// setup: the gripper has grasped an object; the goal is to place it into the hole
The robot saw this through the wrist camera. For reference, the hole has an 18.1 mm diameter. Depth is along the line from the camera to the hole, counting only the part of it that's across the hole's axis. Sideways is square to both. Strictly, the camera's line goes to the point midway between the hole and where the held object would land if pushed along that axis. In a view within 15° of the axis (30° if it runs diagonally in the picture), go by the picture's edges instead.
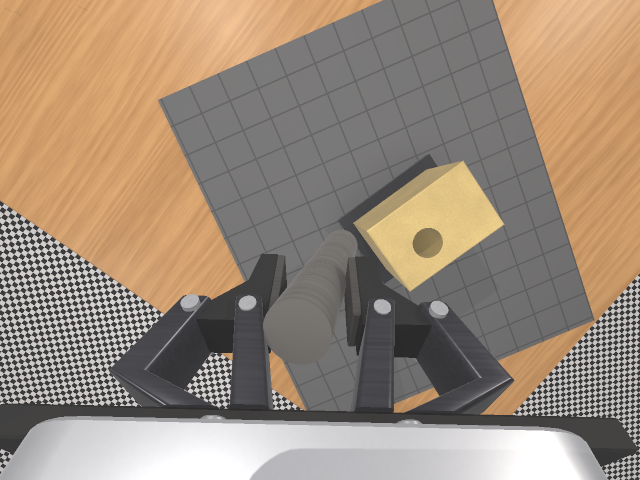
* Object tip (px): [341, 245]

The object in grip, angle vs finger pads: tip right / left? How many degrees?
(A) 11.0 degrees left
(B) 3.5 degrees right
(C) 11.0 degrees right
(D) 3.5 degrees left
C

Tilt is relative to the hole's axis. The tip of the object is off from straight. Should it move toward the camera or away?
toward

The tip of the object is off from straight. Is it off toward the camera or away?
away
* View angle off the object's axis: 14.8 degrees
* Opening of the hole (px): [427, 243]
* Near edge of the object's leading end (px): [328, 236]
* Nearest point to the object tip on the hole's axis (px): [436, 246]
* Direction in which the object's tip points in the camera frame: [0.19, -0.19, 0.96]
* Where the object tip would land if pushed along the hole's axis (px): [339, 241]

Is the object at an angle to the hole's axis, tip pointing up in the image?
Yes

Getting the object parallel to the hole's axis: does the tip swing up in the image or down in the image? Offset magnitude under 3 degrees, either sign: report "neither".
Down
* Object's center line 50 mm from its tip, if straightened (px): [355, 266]
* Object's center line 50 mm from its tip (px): [326, 274]

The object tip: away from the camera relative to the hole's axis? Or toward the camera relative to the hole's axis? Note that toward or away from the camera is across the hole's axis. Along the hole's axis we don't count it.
Toward

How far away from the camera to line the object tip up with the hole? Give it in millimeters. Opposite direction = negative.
45.5
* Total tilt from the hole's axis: 13.4 degrees
